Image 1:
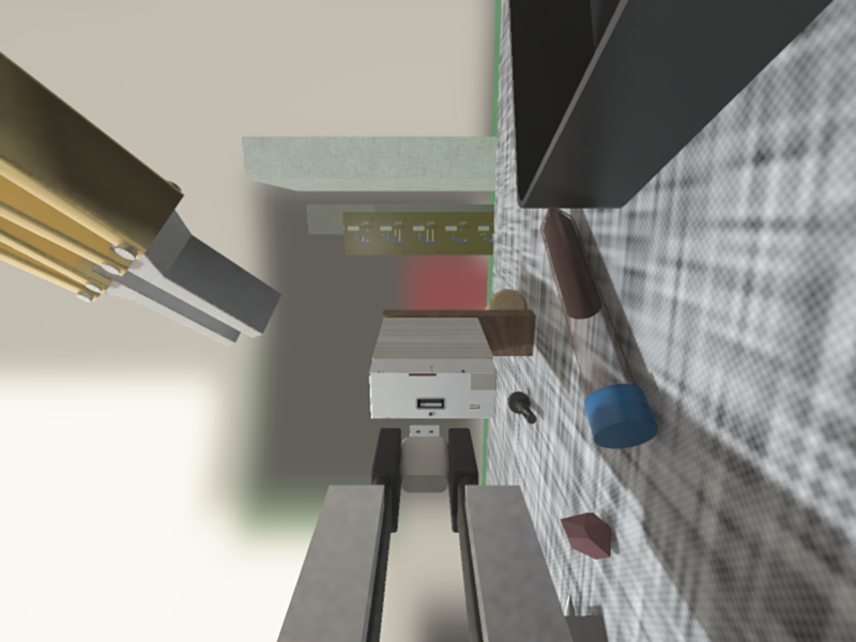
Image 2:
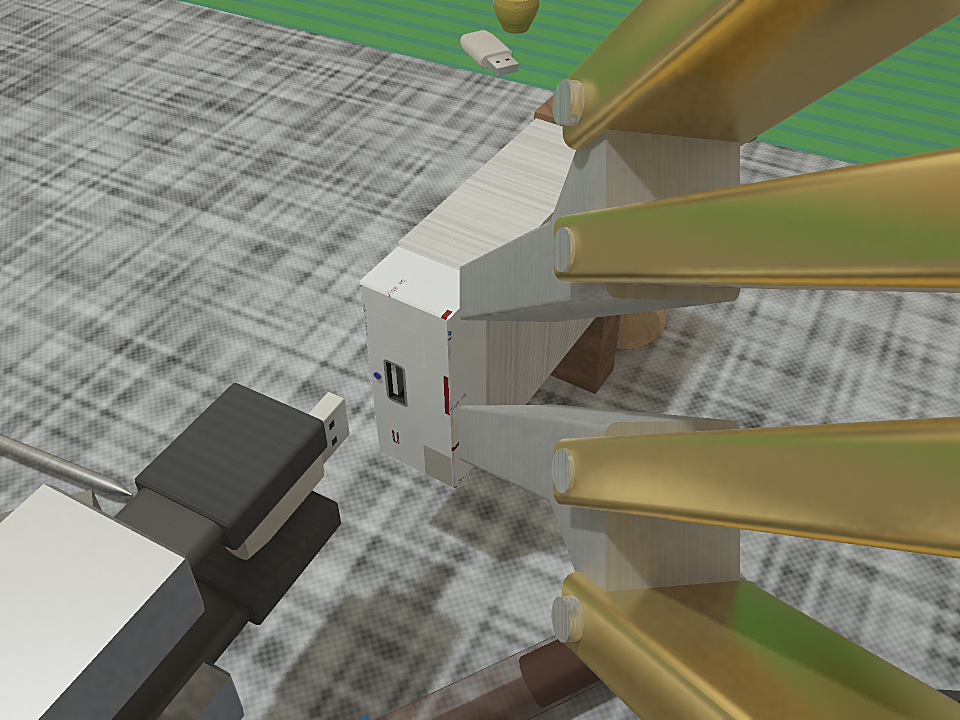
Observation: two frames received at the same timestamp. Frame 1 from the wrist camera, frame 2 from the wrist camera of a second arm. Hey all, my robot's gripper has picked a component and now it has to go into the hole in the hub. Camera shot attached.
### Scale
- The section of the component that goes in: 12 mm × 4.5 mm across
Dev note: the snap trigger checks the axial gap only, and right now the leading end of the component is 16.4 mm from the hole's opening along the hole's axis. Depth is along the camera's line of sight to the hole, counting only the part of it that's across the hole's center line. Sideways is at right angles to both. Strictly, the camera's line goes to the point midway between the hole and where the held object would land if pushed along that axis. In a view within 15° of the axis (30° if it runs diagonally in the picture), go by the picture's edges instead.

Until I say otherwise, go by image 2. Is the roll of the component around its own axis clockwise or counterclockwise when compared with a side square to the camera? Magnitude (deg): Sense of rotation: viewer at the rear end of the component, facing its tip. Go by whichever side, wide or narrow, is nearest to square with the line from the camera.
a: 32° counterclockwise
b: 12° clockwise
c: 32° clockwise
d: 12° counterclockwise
a
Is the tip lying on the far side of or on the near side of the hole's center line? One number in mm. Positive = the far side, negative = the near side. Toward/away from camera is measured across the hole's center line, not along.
-0.4
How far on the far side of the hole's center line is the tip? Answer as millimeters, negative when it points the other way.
-0.4
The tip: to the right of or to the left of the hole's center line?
left
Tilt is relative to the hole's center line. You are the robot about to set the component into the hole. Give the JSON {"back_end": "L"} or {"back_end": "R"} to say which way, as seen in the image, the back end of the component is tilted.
{"back_end": "R"}
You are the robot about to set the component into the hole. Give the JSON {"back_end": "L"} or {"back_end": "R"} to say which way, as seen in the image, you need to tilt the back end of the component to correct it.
{"back_end": "L"}
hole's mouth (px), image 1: (430, 403)
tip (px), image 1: (424, 429)
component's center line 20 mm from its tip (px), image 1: (424, 455)
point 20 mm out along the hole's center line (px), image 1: (431, 426)
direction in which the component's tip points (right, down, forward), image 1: [0.00, -0.24, 0.97]
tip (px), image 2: (339, 412)
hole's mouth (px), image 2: (395, 383)
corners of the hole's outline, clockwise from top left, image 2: (385, 361), (402, 368), (405, 404), (389, 397)
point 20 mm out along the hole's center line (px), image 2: (343, 437)
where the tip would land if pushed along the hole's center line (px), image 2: (382, 369)
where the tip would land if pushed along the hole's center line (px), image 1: (424, 410)
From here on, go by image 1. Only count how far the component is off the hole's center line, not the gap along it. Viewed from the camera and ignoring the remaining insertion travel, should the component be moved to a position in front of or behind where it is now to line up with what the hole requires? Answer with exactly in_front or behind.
in_front
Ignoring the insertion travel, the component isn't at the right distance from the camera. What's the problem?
It's too far from the camera.
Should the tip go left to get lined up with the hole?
no
